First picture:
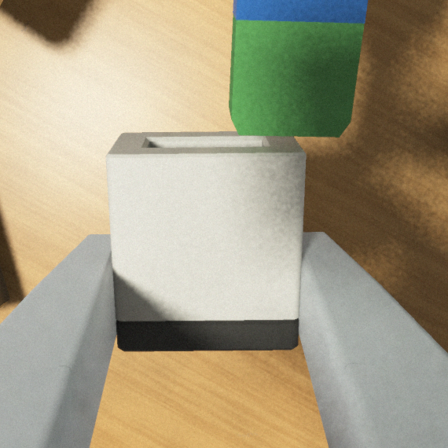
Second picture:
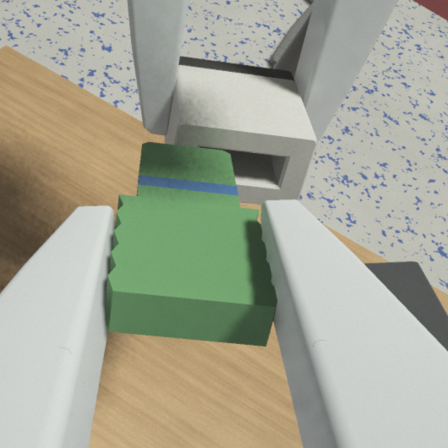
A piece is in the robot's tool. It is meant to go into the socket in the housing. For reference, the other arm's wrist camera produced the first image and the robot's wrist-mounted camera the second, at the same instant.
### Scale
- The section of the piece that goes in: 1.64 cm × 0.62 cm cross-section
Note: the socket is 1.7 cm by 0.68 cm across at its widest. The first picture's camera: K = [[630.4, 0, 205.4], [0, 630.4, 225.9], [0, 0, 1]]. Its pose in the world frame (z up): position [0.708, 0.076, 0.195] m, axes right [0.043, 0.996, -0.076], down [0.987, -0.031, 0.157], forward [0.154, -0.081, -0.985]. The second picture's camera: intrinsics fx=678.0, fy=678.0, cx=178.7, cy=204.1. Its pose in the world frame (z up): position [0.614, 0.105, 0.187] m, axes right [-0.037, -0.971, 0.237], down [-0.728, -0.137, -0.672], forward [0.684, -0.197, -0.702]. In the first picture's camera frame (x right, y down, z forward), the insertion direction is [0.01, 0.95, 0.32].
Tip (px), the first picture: [286, 130]
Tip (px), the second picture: [183, 158]
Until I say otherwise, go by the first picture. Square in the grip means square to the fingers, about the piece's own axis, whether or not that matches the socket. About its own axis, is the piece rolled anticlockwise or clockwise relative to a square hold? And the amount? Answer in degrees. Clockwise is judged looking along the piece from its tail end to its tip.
Clockwise, 9 degrees
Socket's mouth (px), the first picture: [205, 141]
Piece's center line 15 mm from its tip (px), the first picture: [296, 21]
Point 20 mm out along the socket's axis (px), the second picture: [252, 232]
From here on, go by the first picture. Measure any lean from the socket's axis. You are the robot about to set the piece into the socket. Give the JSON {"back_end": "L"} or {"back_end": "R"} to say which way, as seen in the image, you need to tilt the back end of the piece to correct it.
{"back_end": "L"}
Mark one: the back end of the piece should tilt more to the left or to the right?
left
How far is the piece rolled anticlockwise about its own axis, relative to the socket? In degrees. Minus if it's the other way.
1
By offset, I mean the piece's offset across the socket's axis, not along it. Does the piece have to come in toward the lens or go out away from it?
out
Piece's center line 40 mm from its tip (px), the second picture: [189, 280]
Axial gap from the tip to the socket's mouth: 0.2 cm
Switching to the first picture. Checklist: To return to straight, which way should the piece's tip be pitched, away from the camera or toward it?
The tip should be pitched 8° toward the camera.
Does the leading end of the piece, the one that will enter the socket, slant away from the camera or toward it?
away
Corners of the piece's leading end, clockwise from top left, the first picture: [236, 123], [331, 125], [339, 137], [238, 135]
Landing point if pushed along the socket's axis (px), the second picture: [183, 153]
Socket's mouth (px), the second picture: [240, 167]
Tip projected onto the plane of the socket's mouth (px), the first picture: [286, 143]
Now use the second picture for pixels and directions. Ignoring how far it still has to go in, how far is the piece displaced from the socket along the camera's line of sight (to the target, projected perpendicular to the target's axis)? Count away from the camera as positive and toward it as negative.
-5 mm
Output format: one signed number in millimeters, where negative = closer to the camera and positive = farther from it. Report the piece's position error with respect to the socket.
-5
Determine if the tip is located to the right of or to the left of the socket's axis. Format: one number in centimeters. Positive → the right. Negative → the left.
-1.1
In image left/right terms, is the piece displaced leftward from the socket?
Yes
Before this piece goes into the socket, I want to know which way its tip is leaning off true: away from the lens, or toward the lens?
Away from the lens
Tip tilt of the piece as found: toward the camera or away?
As found, the tip is tilted 8° away from the camera.
